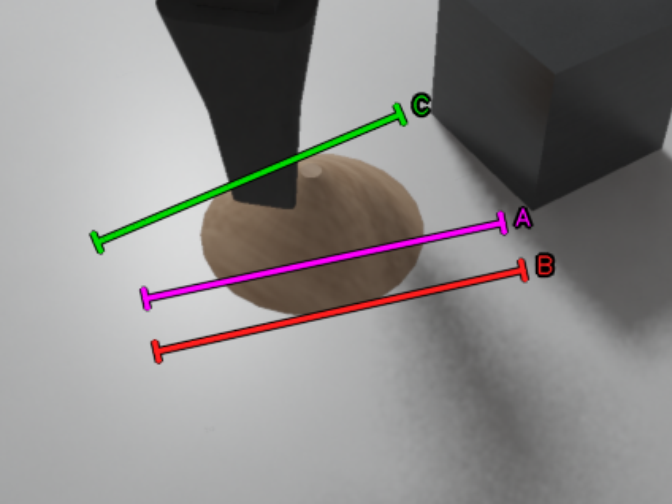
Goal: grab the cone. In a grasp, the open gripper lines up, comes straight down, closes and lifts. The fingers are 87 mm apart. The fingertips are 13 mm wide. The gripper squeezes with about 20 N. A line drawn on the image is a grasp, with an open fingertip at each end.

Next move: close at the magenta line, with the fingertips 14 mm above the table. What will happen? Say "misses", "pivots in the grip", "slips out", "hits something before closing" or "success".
misses
